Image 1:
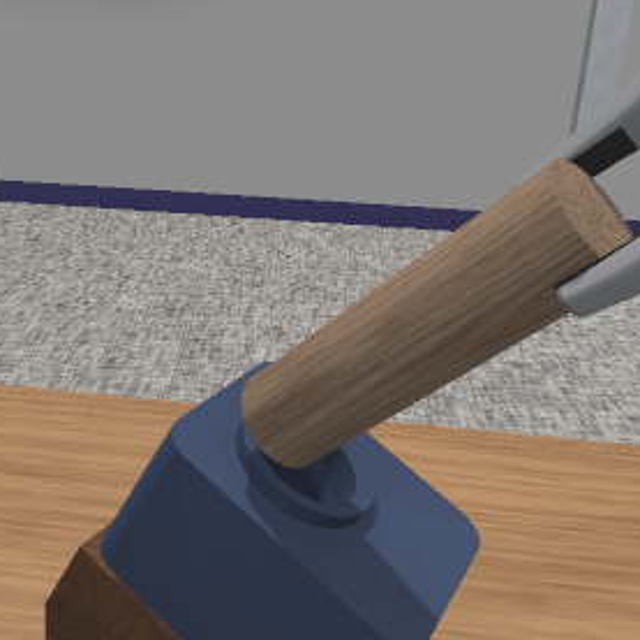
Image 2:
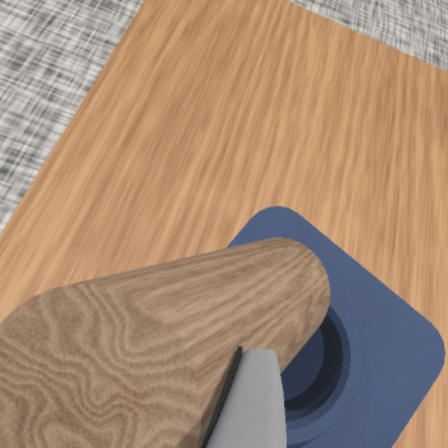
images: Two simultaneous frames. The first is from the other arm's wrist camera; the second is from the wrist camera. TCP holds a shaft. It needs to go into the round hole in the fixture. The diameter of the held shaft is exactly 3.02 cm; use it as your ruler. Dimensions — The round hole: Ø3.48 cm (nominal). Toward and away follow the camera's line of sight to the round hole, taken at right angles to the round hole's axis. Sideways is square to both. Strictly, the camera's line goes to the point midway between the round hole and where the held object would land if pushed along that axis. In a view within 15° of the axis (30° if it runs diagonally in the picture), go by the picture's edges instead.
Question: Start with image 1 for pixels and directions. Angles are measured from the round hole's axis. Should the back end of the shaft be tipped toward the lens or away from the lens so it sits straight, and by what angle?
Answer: Away from the lens, 8°
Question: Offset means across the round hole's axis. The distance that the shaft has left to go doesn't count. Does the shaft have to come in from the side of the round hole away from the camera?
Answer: No
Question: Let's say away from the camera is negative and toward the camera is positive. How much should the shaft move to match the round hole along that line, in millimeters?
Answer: -11.9 mm
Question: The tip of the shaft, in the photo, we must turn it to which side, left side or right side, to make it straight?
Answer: right
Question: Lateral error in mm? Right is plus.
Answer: -13.2 mm
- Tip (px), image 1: (281, 419)
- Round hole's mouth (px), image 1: (311, 455)
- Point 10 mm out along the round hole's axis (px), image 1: (327, 433)
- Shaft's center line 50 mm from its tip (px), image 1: (406, 338)
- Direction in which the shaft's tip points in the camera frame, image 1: [-0.59, 0.49, 0.64]
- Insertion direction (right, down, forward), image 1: [-0.44, 0.74, 0.51]
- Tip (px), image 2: (277, 292)
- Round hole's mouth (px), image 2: (284, 356)
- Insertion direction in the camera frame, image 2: [-0.13, 0.32, 0.94]
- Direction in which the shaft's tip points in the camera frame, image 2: [0.14, 0.15, 0.98]
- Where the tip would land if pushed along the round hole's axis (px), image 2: (275, 293)
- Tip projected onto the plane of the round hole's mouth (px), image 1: (262, 446)
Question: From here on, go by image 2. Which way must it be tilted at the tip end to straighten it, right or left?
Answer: left
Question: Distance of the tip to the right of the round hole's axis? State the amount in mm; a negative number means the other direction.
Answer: -3.3
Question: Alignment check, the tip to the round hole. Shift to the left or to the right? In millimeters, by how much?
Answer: Right, 3.3 mm
